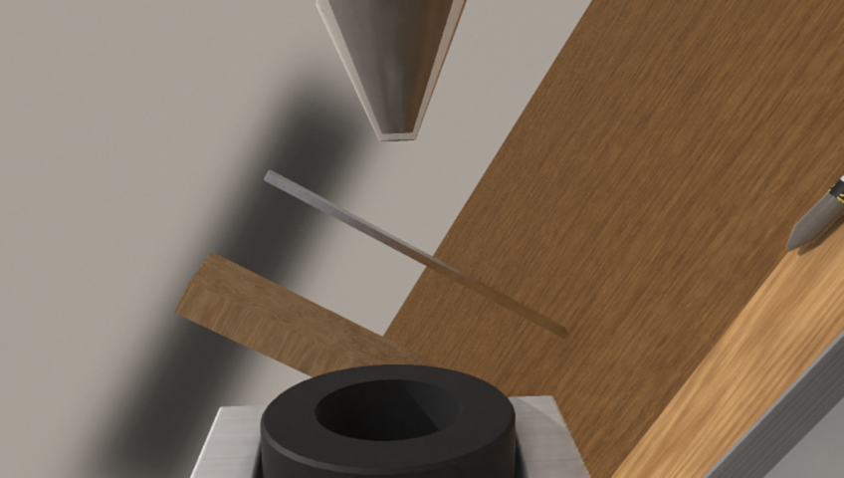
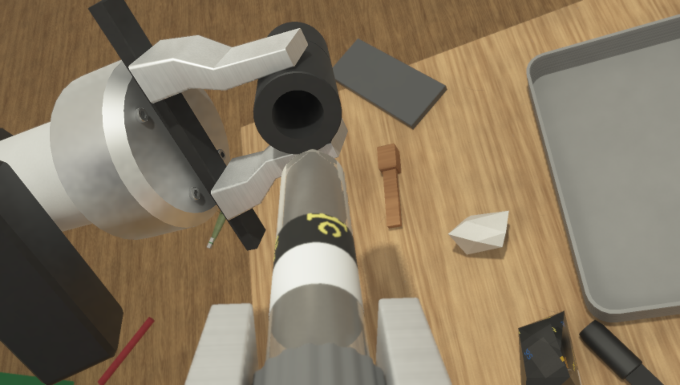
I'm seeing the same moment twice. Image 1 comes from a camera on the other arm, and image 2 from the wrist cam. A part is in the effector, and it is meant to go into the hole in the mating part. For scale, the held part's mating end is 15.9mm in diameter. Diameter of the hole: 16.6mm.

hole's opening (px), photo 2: (297, 115)
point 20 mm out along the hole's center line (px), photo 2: (299, 141)
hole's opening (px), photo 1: (388, 406)
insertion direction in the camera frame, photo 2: [-0.08, -0.50, 0.86]
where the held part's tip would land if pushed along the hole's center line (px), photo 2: (309, 115)
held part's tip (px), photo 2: (312, 155)

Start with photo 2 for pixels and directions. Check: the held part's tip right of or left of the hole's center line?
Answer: right

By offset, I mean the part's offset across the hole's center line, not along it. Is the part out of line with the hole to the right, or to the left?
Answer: right
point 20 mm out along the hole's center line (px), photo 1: (385, 230)
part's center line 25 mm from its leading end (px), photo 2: (313, 202)

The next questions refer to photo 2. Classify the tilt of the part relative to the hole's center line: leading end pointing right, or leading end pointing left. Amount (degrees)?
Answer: 1.6° right

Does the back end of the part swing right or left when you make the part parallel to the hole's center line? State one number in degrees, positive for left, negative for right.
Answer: -1.6
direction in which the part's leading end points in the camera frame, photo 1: [0.04, 0.98, 0.19]
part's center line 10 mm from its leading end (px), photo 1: (393, 45)
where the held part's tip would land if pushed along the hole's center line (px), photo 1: (401, 395)
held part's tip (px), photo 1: (397, 140)

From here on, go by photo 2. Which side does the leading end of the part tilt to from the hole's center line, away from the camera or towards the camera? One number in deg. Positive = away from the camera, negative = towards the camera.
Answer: 0.9
